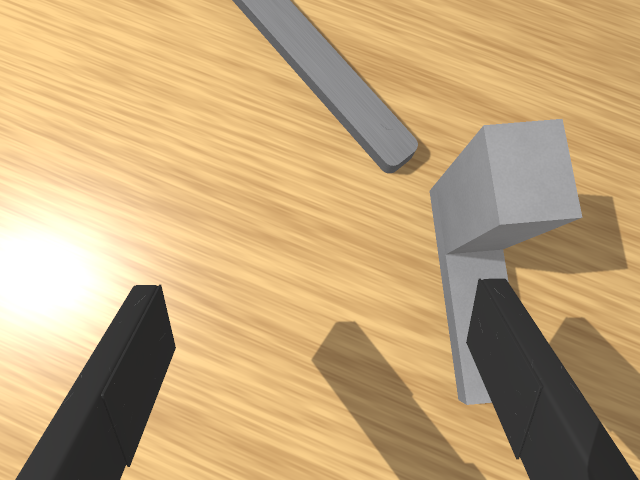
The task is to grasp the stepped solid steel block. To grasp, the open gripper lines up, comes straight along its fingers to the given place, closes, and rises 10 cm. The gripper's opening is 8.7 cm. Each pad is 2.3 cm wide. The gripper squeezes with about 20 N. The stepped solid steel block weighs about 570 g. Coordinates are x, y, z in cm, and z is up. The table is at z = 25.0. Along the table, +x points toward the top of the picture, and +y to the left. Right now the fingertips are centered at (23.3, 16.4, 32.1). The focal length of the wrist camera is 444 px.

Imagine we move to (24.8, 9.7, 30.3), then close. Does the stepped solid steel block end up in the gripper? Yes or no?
No

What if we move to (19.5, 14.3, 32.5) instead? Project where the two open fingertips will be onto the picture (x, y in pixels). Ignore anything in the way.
(236, 463) and (567, 457)

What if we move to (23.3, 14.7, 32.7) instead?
(222, 317) and (541, 311)

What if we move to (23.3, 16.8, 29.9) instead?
(178, 318) and (437, 313)
